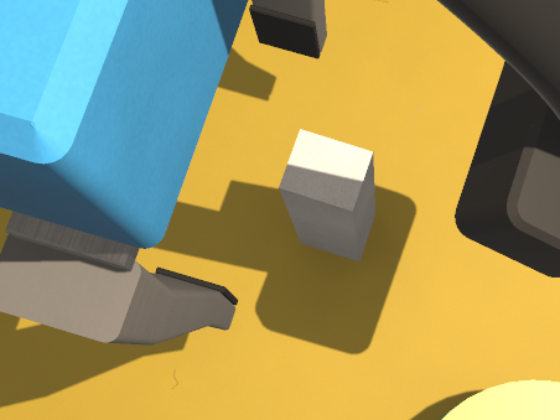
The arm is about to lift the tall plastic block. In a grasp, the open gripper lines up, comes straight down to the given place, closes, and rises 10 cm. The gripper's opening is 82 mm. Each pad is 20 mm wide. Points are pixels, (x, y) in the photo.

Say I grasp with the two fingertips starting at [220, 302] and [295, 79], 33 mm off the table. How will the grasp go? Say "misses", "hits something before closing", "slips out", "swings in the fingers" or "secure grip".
misses
